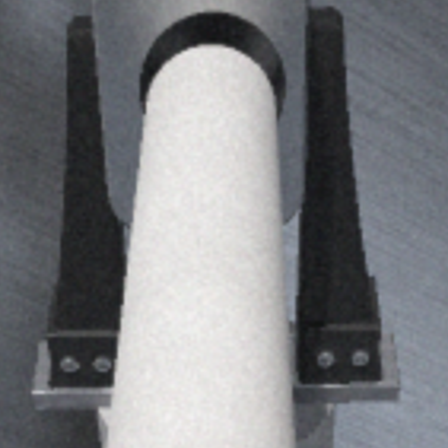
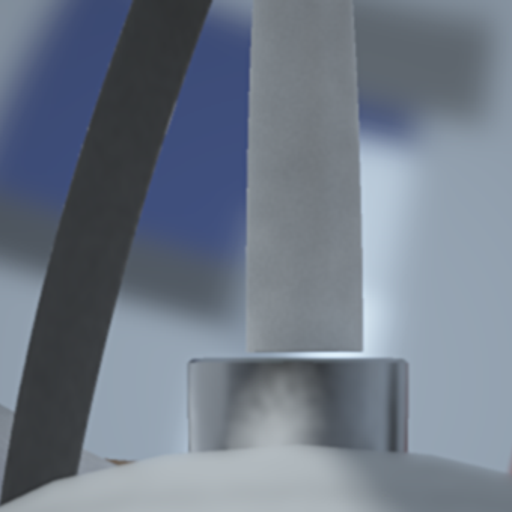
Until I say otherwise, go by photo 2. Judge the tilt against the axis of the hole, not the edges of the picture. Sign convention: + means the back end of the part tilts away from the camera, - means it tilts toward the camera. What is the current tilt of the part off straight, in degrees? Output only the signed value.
-2.5
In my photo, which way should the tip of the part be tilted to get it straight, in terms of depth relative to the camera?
Toward the camera
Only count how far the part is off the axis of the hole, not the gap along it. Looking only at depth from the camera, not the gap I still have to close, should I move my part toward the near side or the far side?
Toward the far side.
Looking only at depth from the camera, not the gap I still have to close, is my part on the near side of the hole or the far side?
It's on the near side.
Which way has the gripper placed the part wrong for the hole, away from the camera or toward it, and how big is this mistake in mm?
Toward the camera, 3.2 mm.
